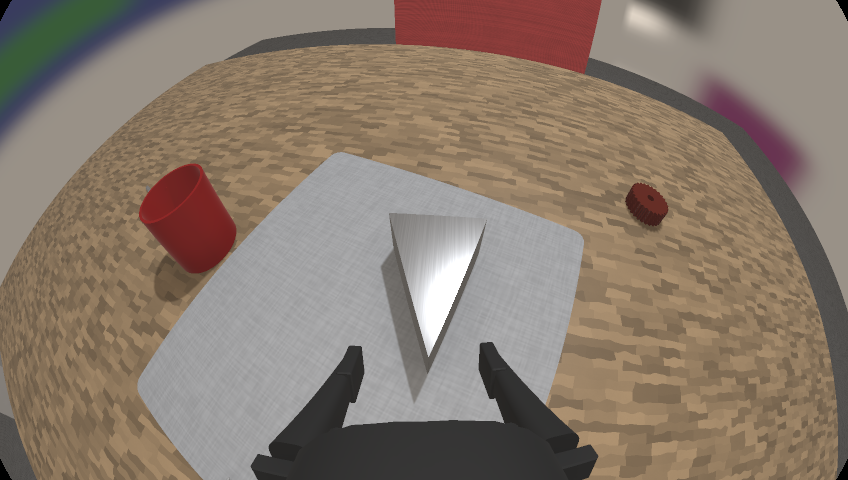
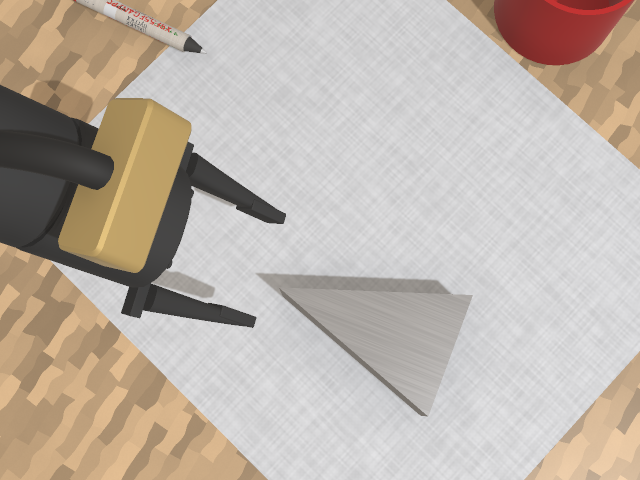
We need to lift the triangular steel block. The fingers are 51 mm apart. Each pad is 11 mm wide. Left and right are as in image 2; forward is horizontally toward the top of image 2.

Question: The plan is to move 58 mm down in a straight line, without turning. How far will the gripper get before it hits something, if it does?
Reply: All the way
